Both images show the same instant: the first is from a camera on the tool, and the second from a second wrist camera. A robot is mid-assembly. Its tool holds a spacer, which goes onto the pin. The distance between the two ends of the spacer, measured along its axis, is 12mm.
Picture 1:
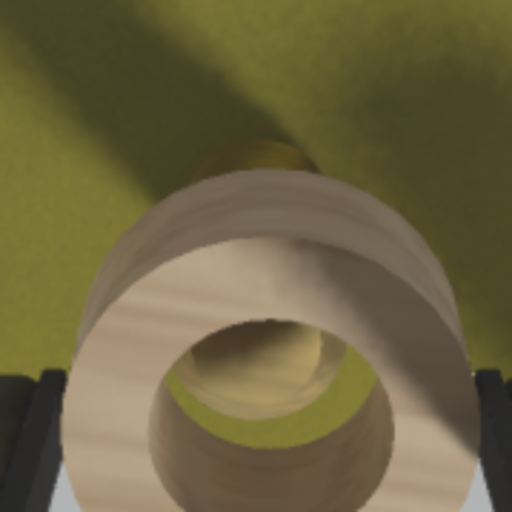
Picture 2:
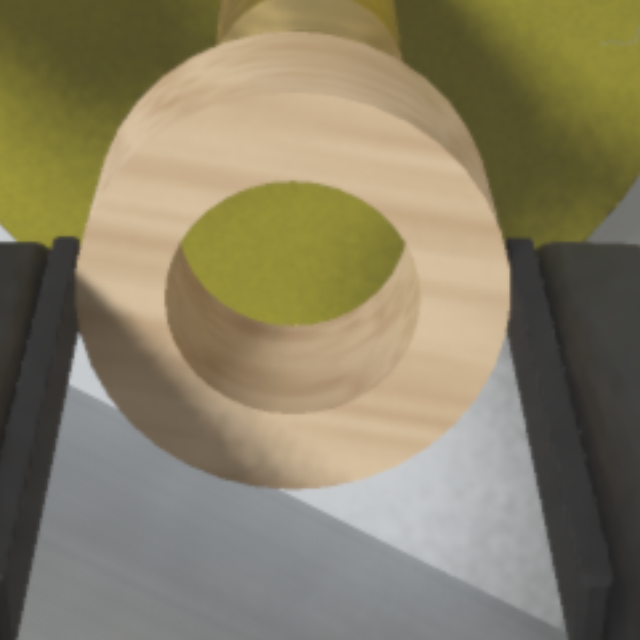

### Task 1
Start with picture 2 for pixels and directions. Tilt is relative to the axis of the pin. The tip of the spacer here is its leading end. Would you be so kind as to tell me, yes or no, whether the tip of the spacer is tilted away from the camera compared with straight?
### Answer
Yes
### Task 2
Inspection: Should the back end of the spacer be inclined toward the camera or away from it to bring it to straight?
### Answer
The back end should be inclined 3° away from the camera.
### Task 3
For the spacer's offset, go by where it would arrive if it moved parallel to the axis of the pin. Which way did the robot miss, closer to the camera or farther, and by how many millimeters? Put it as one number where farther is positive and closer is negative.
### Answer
+4.3 mm
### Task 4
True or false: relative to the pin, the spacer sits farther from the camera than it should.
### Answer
True
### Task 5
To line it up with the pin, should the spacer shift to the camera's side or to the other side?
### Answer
the camera's side
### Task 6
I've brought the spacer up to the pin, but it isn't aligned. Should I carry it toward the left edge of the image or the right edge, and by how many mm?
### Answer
The right edge, 1.1 mm
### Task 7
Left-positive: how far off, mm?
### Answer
1.1 mm
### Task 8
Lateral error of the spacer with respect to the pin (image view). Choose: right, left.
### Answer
Left
